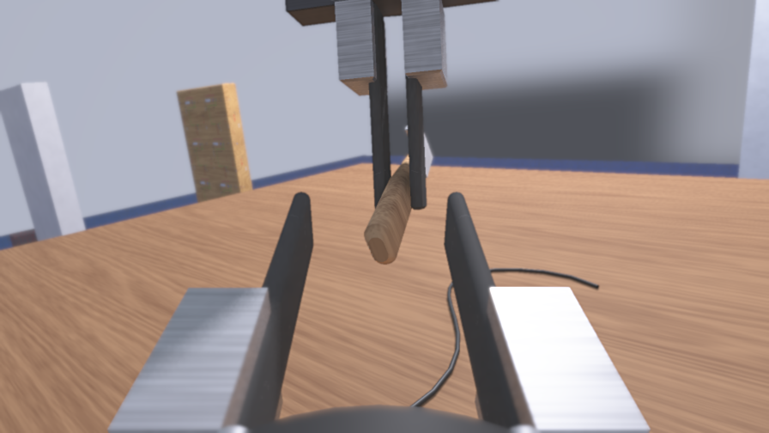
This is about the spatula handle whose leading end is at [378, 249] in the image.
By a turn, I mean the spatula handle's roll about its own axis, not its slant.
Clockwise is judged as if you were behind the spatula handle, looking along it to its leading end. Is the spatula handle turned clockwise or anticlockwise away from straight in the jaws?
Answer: clockwise
